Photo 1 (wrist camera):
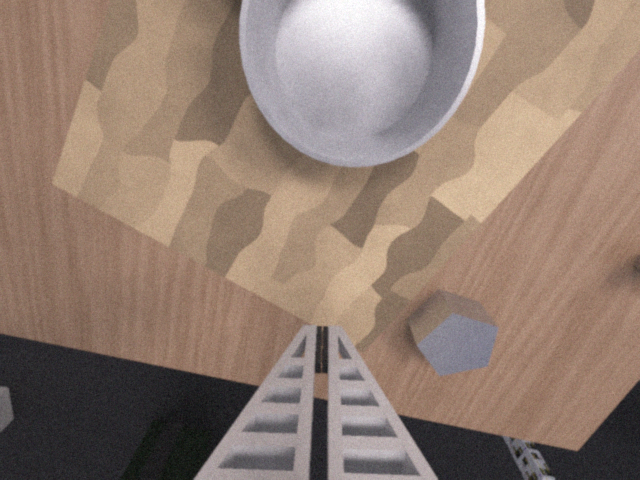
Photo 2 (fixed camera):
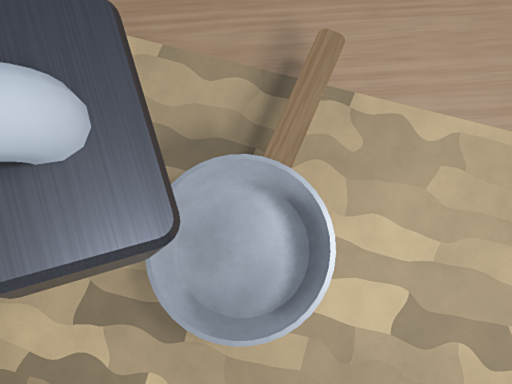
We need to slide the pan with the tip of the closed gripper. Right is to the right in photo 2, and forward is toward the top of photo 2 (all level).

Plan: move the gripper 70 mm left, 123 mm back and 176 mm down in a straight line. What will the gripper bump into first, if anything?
The pentagonal steel block
